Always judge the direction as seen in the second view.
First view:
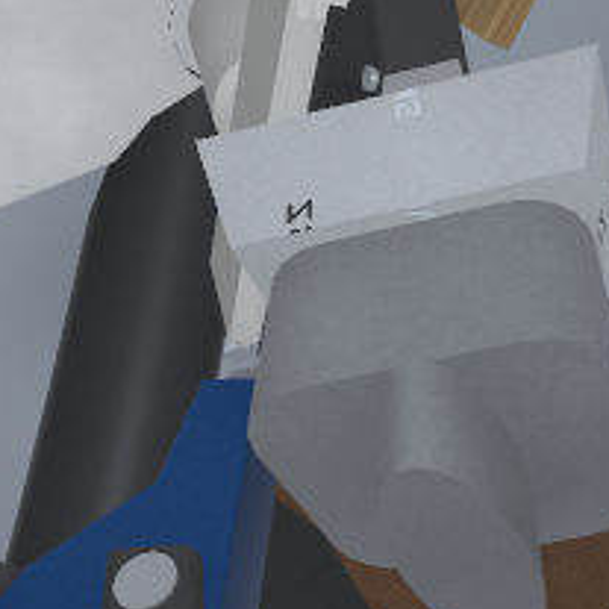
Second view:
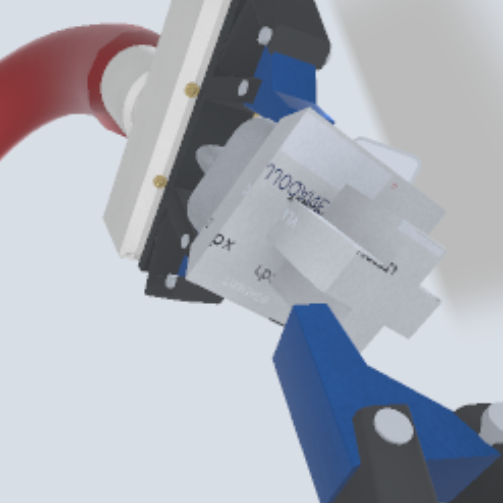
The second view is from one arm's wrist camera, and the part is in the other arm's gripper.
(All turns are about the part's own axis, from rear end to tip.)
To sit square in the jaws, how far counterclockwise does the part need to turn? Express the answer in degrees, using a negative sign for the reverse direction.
16
